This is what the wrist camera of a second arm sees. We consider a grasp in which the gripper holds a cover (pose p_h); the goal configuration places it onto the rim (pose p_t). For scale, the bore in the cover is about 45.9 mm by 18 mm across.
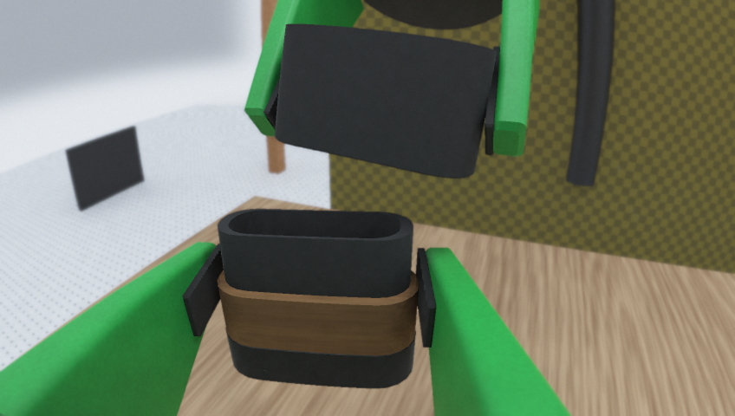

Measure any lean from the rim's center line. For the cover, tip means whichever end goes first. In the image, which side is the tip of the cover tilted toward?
Left
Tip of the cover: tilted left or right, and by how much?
Left by 7°
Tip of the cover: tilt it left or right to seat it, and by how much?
Right by 7°
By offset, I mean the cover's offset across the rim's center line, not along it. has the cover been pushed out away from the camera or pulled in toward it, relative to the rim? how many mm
pushed out away from the camera, 8.9 mm
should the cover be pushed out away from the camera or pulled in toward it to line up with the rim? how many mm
pulled in toward the camera, 8.9 mm
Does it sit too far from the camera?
Yes.
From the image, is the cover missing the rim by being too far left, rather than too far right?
No
